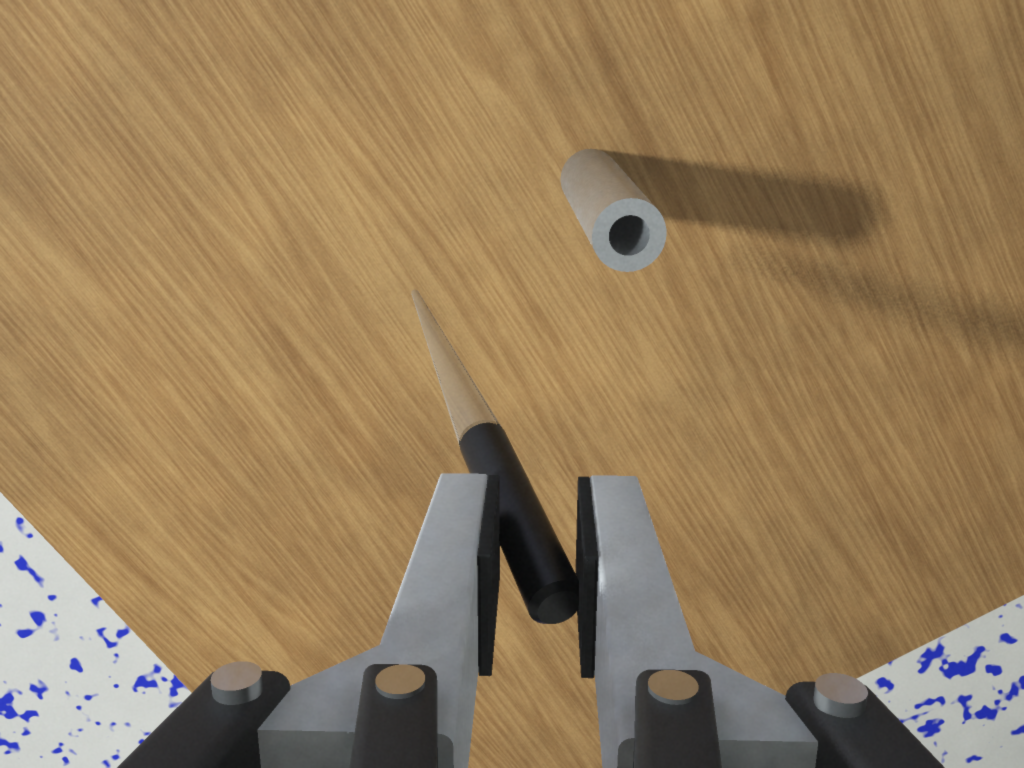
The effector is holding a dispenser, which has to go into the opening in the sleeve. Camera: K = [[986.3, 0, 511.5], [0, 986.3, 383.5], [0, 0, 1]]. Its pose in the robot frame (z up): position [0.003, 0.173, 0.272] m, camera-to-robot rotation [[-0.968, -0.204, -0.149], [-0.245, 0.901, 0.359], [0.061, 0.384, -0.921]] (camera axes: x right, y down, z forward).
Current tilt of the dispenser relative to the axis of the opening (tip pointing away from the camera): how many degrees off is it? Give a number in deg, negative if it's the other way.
-14
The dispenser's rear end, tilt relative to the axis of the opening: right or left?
Right
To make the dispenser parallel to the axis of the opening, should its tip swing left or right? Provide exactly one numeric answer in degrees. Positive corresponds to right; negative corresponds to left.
+10
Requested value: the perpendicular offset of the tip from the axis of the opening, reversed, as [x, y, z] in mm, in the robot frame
[-43.6, -19.1, 0.0]
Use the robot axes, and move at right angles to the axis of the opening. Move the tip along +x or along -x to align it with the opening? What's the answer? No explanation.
-x
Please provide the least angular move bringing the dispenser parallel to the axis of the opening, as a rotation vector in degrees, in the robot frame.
[7, 16, 0]
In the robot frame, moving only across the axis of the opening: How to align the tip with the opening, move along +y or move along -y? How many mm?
-y, 19 mm
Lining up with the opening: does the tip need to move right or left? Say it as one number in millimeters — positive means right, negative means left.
+47
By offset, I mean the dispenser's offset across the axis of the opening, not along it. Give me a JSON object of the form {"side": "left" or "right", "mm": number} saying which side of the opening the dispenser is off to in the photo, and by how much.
{"side": "left", "mm": 47}
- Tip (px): (415,293)
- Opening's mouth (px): (629,235)
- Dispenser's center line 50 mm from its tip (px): (478,431)
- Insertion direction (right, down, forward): [-0.06, -0.38, 0.92]
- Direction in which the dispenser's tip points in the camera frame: [-0.29, -0.54, 0.79]
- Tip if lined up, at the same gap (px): (641,252)
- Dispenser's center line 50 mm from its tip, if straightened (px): (405,386)
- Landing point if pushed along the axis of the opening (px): (416,273)
